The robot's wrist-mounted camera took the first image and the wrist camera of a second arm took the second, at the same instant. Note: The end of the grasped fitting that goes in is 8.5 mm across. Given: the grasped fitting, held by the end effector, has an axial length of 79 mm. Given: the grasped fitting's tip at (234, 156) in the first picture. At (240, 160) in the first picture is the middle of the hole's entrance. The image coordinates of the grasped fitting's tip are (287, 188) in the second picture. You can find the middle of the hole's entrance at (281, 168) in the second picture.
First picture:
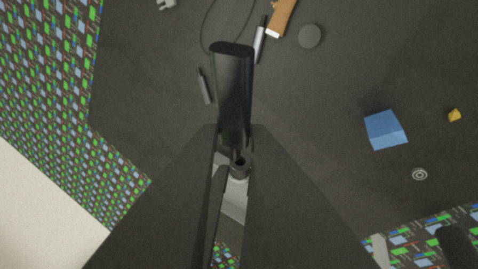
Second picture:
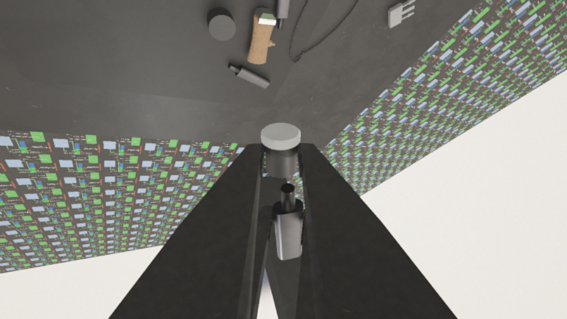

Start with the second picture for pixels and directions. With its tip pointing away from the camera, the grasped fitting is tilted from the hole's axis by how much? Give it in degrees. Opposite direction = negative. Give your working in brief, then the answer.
Tip at (287, 188)
50 mm back along its center line: (289, 233)
If it were straight, that would be at (287, 240)
The difference has a component of 7.1 px farther from the camera
At about 1.19 px/mm, that's 7.1 / 1.19 = 6.0 mm
Its rear end leans asin(6.0 / 50) = 7° that way, so its tip points closer to the camera
Answer: -7
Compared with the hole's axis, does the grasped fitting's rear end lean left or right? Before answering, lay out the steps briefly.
Tip at (287, 188)
50 mm back along its center line: (289, 233)
If it were straight, that would be at (287, 240)
The difference has a component of 2.0 px right
At about 1.4 px/mm, that's 2.0 / 1.4 = 1.4 mm
Its rear end leans asin(1.4 / 50) = 2° that way, so its tip points left
Answer: Right
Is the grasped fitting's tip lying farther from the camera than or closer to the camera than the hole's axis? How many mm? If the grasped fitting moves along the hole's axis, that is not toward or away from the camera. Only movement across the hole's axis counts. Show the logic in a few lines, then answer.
The second picture: tip at (287, 188), hole at (281, 168)
The first picture: tip at (234, 156), hole at (240, 160)
Let g be the gap along the axis, d the offset away from the second picture's camera, and s the offset to the right in the second picture
s ≈ 3.8 mm
In the second picture it looks 11.3 mm out along the axis: 0.79 g - 0.62 d + 0.01 s = 11.3
In the first picture it looks 2.8 mm out along the axis: 0.44 g + 0.9 d + 0.08 s = 2.8
Solving: g = 11.9 mm, d = -3.0 mm
Answer: 3.0 mm closer
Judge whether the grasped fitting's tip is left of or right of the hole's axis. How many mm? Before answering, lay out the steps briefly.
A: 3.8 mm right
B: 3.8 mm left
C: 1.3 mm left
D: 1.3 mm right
Tip at (287, 188), hole at (281, 168)
Gap along the axis ≈ 11.9 mm
Pushed straight in, it lands at (288, 172)
Its miss has a component of 6.9 px right
Scale that way ≈ 1.8 px/mm
Offset = 6.9 / 1.8 = 3.8 mm
Answer: A
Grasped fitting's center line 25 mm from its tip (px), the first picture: (234, 133)
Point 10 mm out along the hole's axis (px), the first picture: (240, 154)
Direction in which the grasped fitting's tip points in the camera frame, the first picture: [-0.02, 0.64, 0.77]
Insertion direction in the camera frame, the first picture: [-0.03, 0.54, 0.84]
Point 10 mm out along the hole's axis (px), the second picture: (281, 182)
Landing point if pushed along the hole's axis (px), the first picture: (234, 163)
